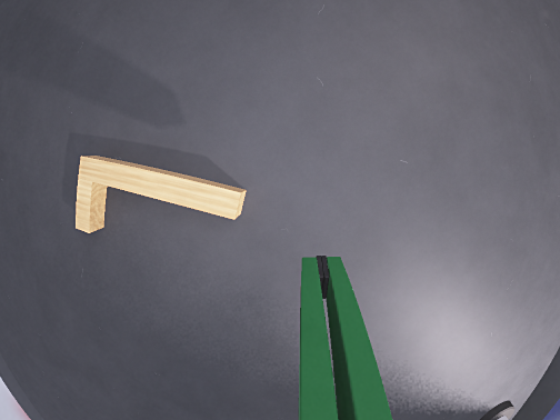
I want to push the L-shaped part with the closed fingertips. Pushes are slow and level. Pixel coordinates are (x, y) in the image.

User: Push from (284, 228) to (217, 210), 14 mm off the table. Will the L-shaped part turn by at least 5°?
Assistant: No
